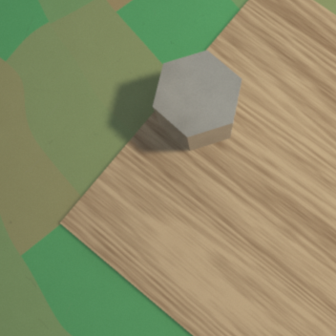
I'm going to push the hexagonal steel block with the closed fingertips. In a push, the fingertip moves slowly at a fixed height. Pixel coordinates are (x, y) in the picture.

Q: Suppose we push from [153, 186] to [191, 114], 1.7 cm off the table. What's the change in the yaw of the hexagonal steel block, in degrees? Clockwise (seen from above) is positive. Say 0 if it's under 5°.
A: 0

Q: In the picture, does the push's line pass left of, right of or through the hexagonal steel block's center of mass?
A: Through it

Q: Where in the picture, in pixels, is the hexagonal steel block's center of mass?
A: [198, 102]

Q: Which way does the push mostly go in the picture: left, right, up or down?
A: up
